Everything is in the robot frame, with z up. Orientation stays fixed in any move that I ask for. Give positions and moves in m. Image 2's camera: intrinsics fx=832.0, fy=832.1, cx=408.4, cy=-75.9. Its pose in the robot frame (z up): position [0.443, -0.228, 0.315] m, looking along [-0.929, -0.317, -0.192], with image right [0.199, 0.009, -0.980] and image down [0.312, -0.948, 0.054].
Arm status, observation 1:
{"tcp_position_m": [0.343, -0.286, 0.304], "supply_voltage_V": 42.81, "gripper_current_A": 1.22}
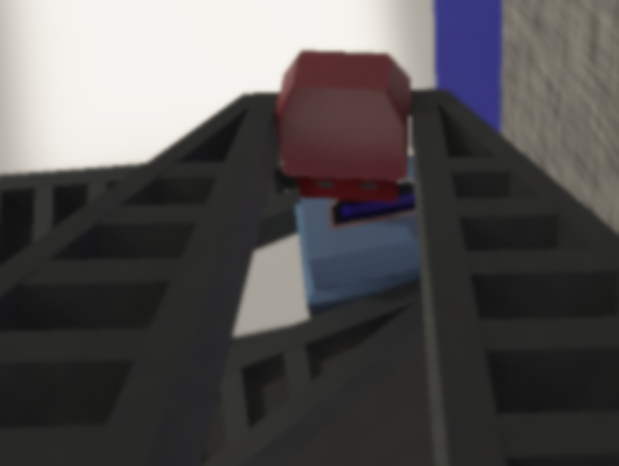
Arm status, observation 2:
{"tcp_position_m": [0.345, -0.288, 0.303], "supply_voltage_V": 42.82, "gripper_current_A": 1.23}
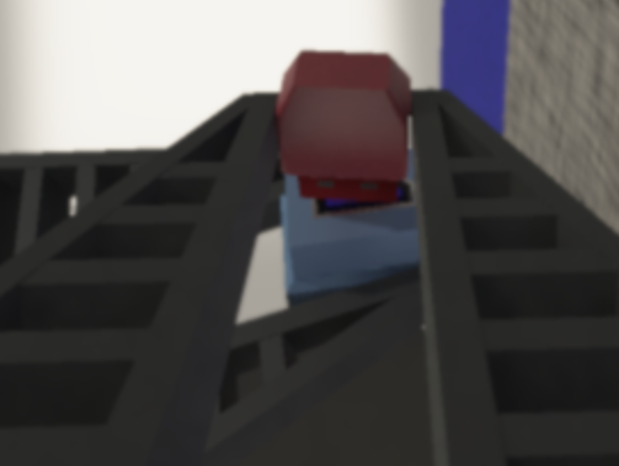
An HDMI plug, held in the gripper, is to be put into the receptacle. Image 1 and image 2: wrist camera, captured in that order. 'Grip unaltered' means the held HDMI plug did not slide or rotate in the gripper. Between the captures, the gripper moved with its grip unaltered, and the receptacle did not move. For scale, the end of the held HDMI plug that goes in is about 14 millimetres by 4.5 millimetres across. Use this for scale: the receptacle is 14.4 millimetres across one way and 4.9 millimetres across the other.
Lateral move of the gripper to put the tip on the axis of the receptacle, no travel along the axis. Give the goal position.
[0.345, -0.288, 0.301]
